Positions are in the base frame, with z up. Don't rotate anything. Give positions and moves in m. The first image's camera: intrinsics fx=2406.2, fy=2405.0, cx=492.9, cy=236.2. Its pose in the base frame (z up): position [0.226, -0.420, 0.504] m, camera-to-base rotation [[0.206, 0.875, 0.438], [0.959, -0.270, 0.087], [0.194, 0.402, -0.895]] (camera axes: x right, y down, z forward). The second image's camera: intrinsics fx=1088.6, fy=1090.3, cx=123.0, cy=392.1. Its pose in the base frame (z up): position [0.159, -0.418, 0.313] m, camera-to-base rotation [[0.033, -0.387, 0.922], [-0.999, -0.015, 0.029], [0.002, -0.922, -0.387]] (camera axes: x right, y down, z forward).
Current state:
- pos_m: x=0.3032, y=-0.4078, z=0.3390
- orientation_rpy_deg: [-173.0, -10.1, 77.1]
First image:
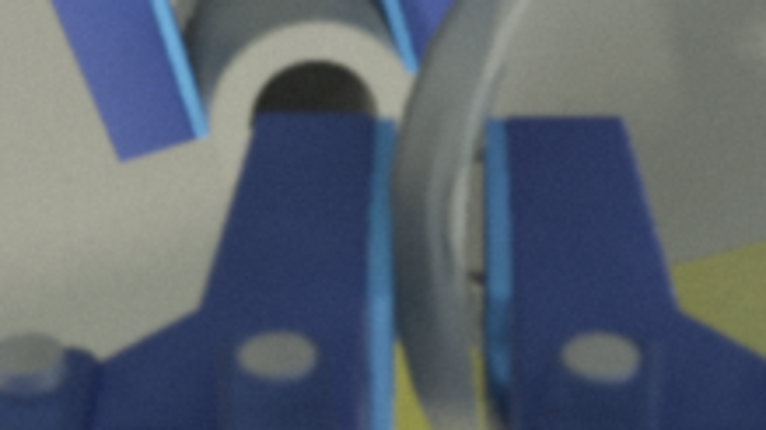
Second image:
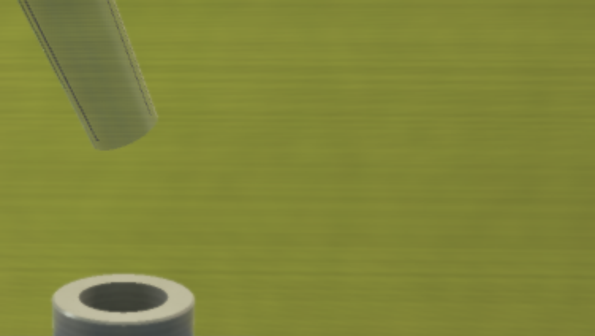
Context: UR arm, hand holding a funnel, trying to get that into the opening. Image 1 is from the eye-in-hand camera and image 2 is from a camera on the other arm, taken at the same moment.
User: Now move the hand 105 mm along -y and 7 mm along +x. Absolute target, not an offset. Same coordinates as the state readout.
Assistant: x=0.3102, y=-0.5128, z=0.3390
